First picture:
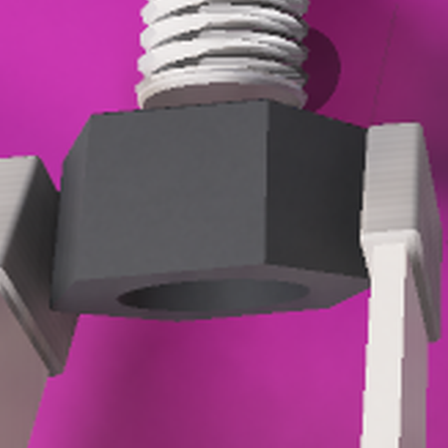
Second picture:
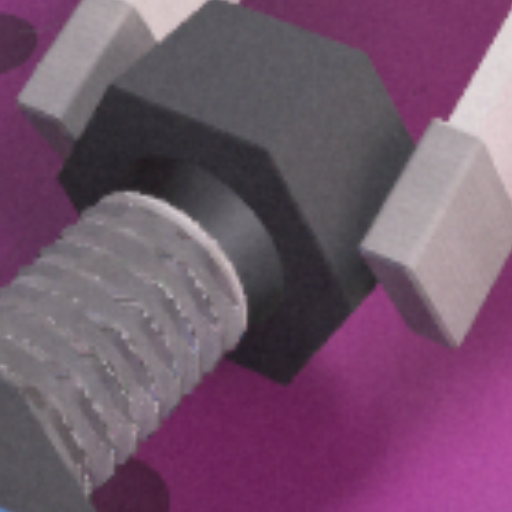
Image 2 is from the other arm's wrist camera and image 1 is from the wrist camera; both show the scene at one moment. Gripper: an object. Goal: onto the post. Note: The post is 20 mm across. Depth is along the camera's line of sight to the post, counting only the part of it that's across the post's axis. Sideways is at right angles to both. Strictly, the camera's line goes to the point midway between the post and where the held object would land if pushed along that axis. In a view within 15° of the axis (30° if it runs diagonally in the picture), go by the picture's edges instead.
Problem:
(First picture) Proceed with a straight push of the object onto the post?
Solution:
Yes. It's lined up and straight, so guide it straight on.
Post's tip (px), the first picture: (223, 106)
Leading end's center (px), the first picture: (221, 145)
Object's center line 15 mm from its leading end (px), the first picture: (216, 277)
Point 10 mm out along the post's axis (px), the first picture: (220, 190)
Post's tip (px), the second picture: (170, 269)
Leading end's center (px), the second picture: (198, 241)
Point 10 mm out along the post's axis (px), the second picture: (230, 210)
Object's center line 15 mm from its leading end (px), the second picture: (285, 156)
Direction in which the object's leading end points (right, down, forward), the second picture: [-0.52, 0.52, -0.67]
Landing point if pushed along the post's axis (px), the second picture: (170, 269)
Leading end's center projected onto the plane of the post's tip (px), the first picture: (223, 106)

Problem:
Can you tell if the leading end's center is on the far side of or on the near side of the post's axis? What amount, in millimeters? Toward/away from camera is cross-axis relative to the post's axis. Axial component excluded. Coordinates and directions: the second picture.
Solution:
0.0 mm
